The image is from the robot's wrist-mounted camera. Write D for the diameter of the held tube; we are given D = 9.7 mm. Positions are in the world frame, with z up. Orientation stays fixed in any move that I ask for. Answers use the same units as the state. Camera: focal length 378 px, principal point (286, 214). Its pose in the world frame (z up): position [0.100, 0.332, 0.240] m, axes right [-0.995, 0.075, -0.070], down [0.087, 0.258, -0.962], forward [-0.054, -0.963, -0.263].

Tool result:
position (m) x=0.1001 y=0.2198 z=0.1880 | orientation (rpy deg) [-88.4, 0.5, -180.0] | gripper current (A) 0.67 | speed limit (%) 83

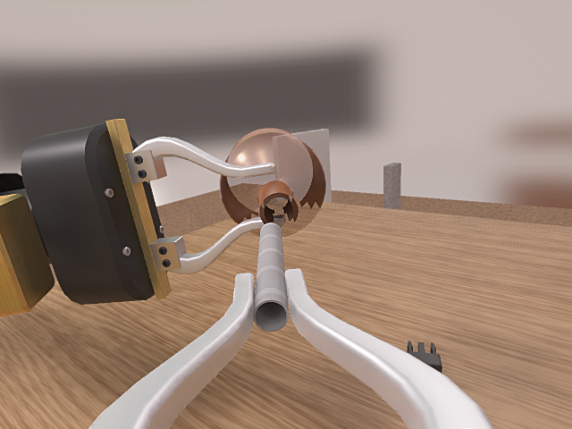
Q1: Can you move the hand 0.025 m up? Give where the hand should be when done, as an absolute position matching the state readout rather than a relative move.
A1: x=0.1001 y=0.2198 z=0.2130
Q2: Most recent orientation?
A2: [-88.4, 0.5, -180.0]
